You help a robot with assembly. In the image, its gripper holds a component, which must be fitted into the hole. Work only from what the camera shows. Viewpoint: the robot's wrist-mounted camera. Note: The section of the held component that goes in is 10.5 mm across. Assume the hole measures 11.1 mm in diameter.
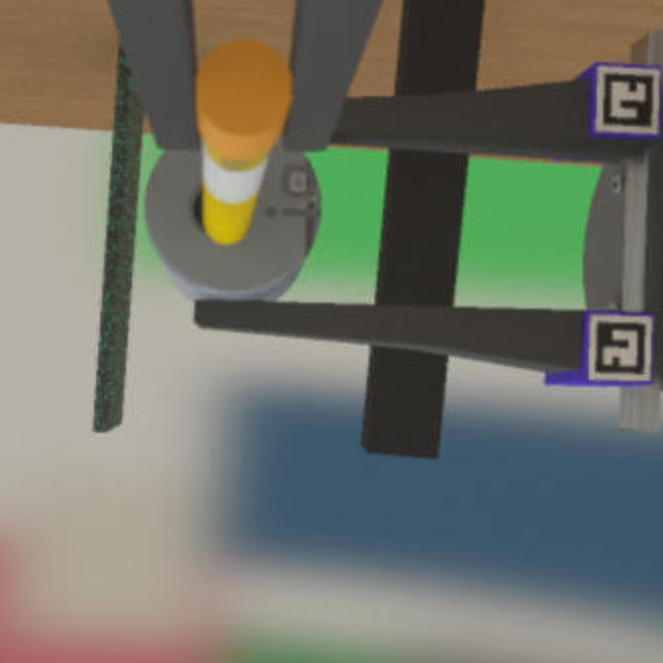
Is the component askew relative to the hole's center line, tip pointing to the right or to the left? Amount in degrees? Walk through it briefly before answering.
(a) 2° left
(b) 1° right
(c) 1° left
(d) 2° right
Tip at (226, 221)
50 mm back along its center line: (235, 156)
If it were straight, that would be at (223, 156)
The difference has a component of 12.2 px to the right
At about 6.04 px/mm, that's 12.2 / 6.04 = 2.0 mm
Its tail end leans asin(2.0 / 50) = 2° that way, so its tip points to the left
=> a
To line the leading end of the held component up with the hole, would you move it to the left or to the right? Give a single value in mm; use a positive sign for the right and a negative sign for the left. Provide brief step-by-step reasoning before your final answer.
Tip at (226, 221), hole at (217, 206)
Gap along the axis ≈ 0.3 mm
Pushed straight in, it lands at (226, 221)
Its miss has a component of 8.9 px to the right
Scale that way ≈ 4.46 px/mm
Offset = 8.9 / 4.46 = 2.0 mm
=> -2.0
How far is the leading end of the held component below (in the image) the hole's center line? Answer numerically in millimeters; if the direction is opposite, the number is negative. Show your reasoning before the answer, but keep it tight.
Tip at (226, 221), hole at (217, 206)
Gap along the axis ≈ 0.3 mm
Pushed straight in, it lands at (226, 221)
Its miss has a component of 15.3 px toward the bottom of the picture
Scale that way ≈ 4.48 px/mm
Offset = 15.3 / 4.48 = 3.4 mm
=> 3.4
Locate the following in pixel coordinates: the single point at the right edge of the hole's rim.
(242, 206)
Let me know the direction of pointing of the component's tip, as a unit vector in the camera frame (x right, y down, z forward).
[-0.02, -0.01, 1.00]
